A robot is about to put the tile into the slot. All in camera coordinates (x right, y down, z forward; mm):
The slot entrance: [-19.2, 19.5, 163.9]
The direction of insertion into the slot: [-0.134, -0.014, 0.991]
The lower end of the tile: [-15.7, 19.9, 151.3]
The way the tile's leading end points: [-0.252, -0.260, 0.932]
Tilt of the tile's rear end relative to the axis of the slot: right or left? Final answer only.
Right
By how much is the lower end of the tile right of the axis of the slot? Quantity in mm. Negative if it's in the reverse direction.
1.8
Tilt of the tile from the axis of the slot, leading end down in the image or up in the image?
Up
